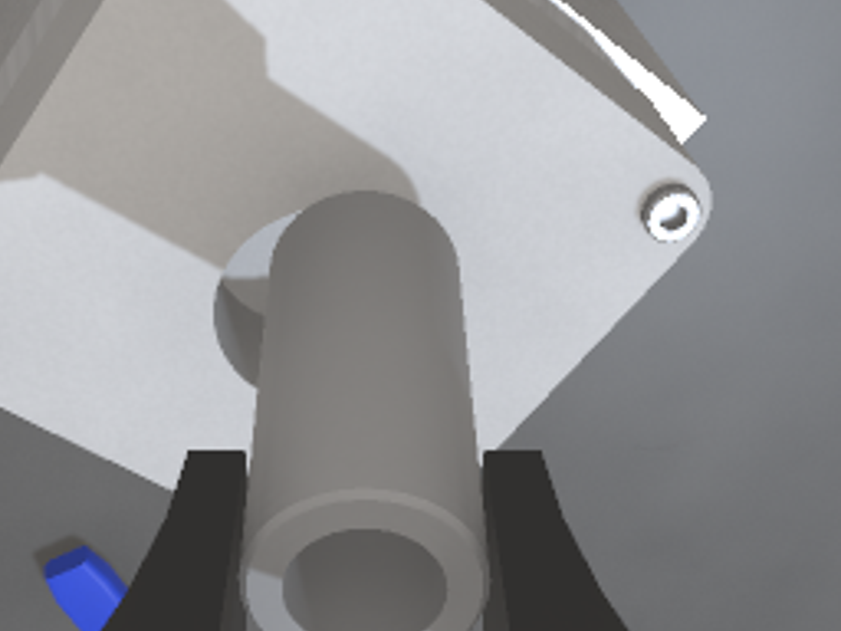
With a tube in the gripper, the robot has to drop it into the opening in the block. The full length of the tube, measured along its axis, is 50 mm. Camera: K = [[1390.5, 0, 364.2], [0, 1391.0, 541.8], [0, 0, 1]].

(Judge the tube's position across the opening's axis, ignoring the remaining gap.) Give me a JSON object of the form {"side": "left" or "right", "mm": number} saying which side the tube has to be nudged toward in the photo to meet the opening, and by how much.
{"side": "left", "mm": 4.8}
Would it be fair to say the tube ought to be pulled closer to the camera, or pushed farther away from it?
pushed
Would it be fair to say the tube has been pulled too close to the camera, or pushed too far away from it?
pulled
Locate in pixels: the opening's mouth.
(328, 312)
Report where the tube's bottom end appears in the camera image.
(364, 278)
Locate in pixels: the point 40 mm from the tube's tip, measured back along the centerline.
(364, 513)
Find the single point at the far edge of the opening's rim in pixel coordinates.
(350, 402)
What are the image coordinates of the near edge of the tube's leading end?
(345, 192)
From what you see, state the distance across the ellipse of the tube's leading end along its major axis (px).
190 px
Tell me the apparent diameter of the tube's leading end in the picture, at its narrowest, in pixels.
166 px
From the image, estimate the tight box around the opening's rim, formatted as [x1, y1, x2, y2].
[213, 207, 441, 406]
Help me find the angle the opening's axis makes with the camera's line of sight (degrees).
32°
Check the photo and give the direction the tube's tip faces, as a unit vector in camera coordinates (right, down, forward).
[0.00, -0.66, 0.75]
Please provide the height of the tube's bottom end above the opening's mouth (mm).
5.9 mm
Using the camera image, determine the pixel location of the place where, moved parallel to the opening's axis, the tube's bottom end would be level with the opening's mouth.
(357, 251)
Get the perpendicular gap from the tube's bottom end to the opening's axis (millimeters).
8.4 mm
